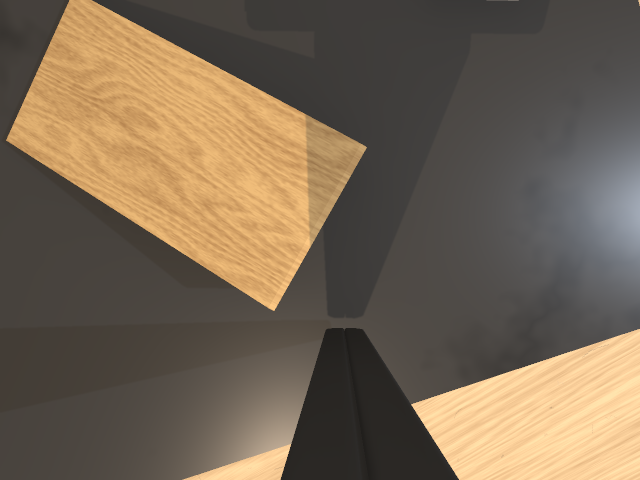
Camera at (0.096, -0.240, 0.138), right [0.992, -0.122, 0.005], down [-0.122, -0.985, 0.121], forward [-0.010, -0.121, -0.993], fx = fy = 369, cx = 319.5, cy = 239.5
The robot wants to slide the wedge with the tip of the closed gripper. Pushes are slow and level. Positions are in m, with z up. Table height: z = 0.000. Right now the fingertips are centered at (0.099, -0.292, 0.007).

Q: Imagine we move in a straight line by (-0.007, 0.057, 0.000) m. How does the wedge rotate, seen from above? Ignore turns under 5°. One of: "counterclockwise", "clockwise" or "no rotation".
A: counterclockwise
